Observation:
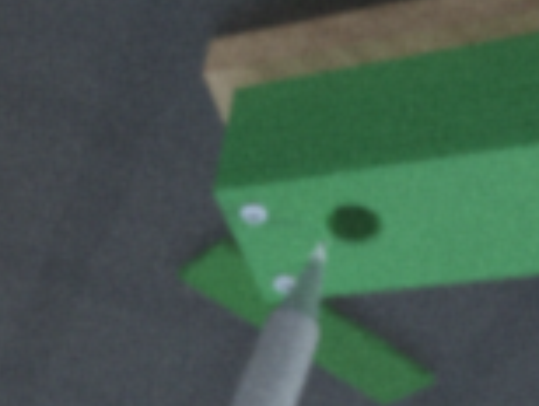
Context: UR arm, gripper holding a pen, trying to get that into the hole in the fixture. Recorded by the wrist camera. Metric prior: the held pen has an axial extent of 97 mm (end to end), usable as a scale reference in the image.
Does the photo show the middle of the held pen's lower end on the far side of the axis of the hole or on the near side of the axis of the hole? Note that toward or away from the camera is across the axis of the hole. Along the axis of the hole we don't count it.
far side

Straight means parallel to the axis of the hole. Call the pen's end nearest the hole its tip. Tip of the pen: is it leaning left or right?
Right.

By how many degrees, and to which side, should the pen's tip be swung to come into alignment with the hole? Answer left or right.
12 degrees, left

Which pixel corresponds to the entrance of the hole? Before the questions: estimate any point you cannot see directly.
(352, 226)

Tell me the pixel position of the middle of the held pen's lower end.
(324, 242)

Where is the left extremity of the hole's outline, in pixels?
(324, 224)

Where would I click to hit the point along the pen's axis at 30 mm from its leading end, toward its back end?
(270, 385)

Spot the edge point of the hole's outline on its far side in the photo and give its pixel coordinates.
(350, 244)

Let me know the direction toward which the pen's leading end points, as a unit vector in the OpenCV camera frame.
[0.36, -0.66, 0.66]

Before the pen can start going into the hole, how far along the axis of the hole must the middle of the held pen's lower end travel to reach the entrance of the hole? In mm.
2.6 mm

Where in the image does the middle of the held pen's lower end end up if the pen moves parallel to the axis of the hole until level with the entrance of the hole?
(324, 231)
